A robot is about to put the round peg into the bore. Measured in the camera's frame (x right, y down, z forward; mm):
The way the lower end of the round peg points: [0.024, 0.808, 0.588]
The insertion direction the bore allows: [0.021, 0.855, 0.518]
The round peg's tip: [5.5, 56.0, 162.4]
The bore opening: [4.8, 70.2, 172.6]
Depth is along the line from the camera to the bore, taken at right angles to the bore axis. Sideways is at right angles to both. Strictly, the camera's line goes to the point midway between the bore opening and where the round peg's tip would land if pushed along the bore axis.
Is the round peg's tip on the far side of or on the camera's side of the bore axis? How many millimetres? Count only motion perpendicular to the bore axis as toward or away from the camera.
1.4 mm to the camera's side
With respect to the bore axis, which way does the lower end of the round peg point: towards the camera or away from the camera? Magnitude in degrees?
5 deg away
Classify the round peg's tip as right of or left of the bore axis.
Right
